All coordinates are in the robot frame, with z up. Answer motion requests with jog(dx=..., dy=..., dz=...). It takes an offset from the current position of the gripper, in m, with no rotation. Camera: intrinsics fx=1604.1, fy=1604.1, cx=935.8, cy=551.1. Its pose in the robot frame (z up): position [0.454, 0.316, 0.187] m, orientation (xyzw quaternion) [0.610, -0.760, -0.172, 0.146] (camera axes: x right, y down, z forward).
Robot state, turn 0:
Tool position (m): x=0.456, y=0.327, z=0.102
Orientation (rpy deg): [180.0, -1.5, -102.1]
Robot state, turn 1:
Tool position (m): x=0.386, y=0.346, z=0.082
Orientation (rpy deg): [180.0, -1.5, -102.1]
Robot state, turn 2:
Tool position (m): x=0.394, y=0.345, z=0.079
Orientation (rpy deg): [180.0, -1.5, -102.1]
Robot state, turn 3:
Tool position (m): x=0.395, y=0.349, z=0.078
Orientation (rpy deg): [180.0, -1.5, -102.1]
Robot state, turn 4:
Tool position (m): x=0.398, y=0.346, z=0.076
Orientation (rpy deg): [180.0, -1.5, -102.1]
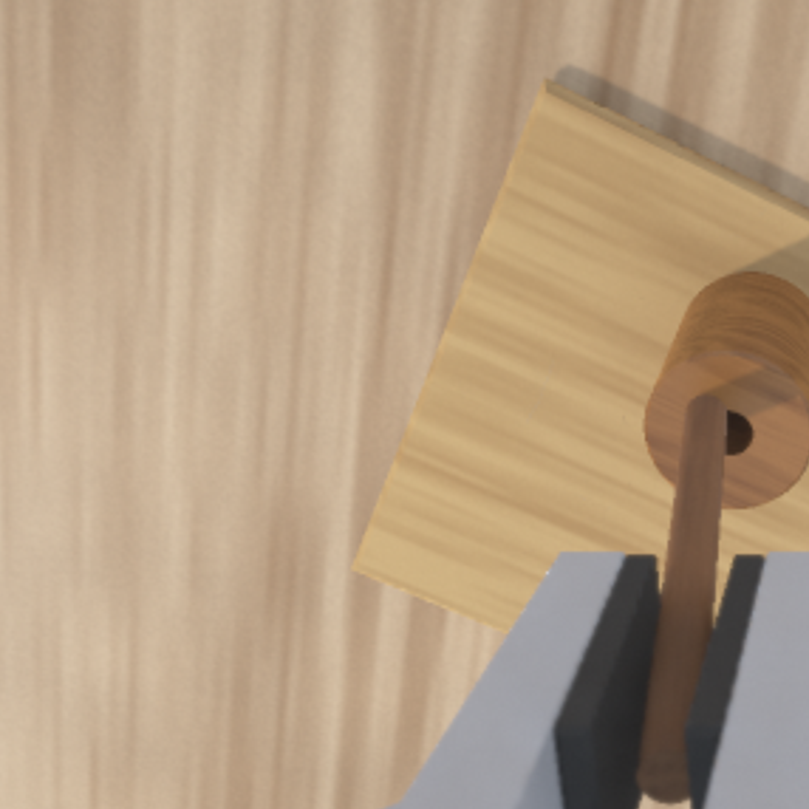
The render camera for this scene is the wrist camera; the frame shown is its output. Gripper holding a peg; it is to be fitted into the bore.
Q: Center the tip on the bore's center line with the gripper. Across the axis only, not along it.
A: jog(dx=-0.003, dy=-0.002, dz=0.000)
